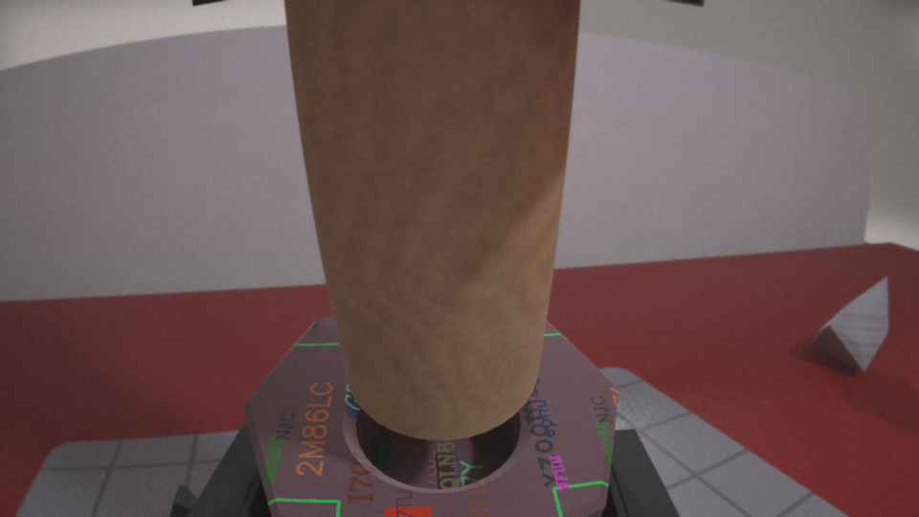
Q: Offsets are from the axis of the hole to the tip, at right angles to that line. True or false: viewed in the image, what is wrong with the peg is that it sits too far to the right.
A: True
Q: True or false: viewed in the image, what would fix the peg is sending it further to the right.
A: False
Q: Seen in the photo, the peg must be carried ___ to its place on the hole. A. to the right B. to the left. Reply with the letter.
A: B
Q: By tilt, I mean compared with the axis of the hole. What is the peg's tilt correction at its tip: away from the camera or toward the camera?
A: The tip needs 5° toward the camera.
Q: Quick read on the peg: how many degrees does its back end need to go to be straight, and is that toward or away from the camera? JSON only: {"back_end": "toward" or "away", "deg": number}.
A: {"back_end": "away", "deg": 5}
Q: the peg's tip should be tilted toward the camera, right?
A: yes
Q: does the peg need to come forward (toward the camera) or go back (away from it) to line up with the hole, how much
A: back, 2.5 mm
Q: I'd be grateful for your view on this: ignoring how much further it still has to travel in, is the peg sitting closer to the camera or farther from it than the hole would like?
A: closer
